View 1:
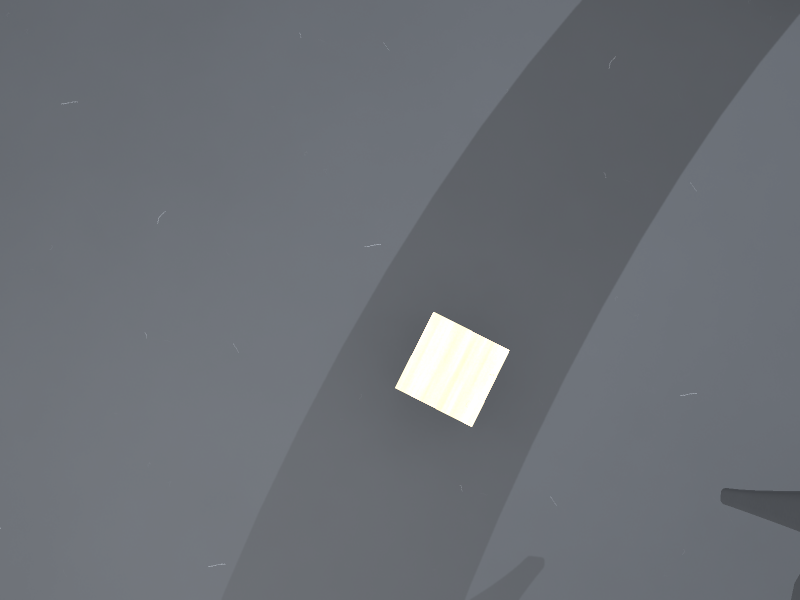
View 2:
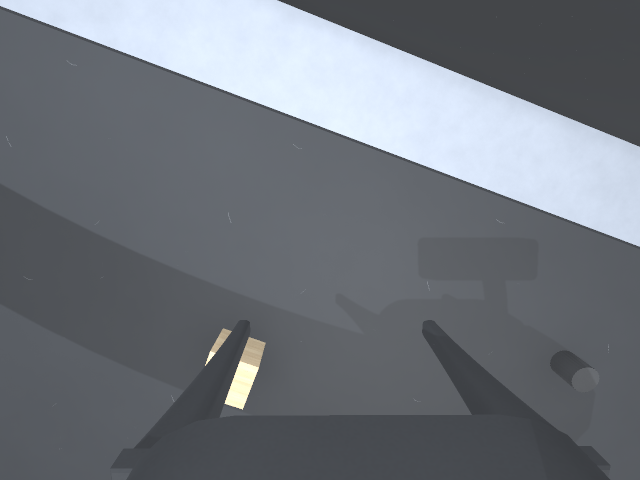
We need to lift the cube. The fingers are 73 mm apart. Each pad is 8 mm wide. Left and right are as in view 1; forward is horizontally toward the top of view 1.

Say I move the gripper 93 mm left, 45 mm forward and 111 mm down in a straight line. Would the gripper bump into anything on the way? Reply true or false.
true
